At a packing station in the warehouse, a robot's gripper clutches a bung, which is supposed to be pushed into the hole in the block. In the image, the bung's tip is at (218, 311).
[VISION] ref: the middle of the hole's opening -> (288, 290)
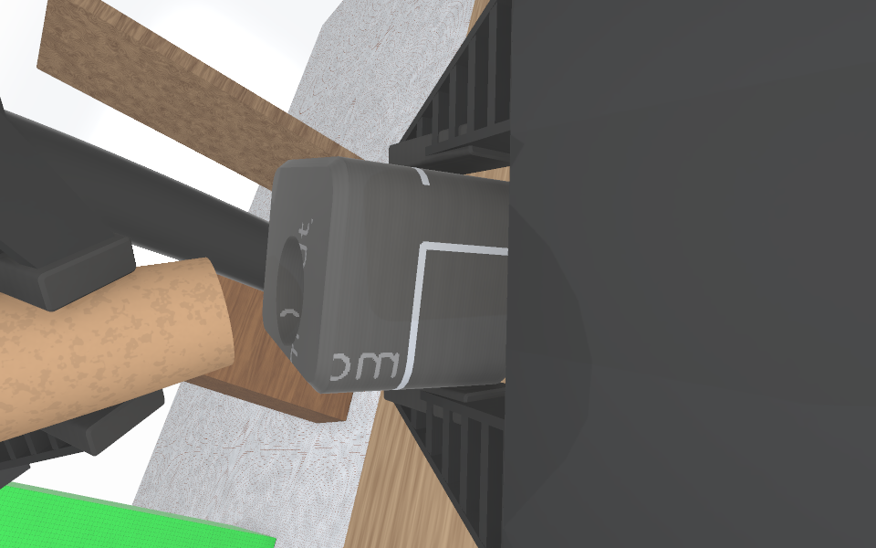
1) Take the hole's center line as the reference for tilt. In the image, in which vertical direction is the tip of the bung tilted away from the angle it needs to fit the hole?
Up
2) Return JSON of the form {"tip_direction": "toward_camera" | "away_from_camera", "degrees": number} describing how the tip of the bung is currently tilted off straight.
{"tip_direction": "away_from_camera", "degrees": 1.7}
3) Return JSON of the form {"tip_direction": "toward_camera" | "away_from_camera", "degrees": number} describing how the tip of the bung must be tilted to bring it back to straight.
{"tip_direction": "toward_camera", "degrees": 1.7}
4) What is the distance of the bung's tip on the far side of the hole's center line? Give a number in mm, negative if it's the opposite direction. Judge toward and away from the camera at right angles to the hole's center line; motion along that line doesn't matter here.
-7.3
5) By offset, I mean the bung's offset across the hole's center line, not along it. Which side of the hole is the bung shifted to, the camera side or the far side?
The camera side, 7.3 mm.
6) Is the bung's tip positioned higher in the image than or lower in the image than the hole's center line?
lower
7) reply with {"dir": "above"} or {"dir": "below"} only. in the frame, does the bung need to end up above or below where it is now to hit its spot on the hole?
{"dir": "above"}
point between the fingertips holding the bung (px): (113, 350)
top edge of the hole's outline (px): (291, 235)
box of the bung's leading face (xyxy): [203, 257, 234, 364]
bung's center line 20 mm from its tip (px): (91, 341)
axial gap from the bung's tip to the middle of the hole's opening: 14.4 mm
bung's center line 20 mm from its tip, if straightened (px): (89, 309)
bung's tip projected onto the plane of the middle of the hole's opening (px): (297, 312)
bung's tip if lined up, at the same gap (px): (214, 288)
